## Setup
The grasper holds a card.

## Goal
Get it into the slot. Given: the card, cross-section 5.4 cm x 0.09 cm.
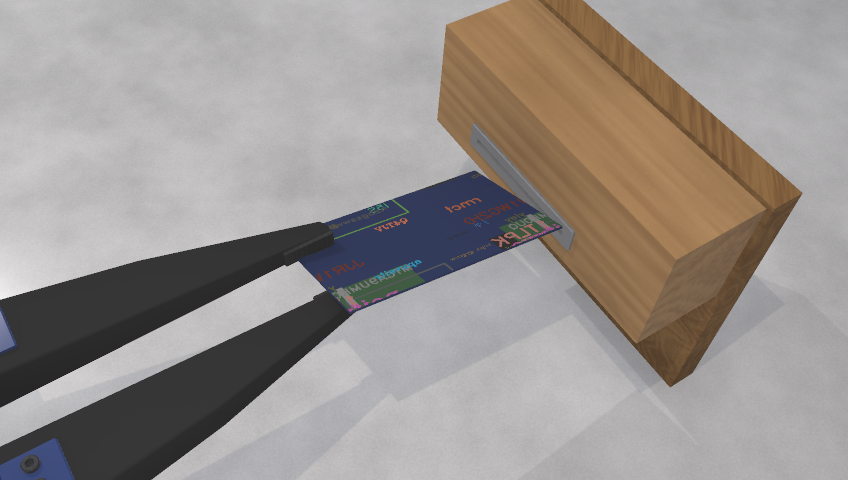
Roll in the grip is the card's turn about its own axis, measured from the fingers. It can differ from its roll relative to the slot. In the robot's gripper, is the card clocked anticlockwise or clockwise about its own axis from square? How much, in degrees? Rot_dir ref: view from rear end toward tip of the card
anticlockwise, 19 deg
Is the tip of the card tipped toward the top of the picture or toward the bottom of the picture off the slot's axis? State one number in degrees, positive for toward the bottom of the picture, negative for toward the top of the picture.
5
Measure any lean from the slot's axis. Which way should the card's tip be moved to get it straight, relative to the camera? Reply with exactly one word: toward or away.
toward
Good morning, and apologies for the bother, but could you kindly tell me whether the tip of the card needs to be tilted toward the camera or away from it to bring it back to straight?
Toward
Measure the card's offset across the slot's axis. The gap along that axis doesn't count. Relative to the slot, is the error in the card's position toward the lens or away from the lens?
Toward the lens
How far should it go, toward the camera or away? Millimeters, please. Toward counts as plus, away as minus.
-9.3 mm
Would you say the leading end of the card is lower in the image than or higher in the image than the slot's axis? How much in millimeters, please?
lower, 3.9 mm
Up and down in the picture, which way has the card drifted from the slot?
Down
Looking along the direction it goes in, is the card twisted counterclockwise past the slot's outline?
Yes.
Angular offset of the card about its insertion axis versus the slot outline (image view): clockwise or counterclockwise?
counterclockwise
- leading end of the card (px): (516, 197)
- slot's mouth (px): (518, 185)
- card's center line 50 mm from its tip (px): (403, 239)
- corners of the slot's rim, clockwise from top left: (477, 138), (562, 231), (561, 235), (477, 142)
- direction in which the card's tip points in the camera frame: [0.84, -0.32, 0.43]
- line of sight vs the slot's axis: 62 deg
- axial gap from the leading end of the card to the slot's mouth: 7.8 mm
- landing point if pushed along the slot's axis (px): (533, 189)
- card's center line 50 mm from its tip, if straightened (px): (404, 251)
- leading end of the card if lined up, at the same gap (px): (501, 193)
